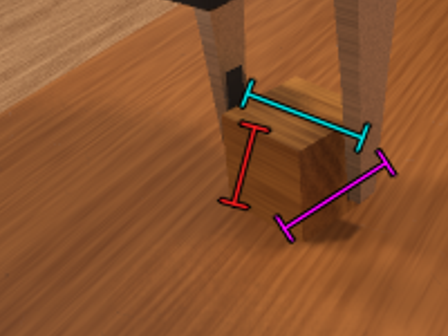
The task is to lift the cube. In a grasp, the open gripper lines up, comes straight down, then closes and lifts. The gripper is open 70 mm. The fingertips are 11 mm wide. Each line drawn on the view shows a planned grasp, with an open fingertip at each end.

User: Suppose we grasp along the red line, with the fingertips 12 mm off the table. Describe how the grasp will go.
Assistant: It slips out as the fingers close.
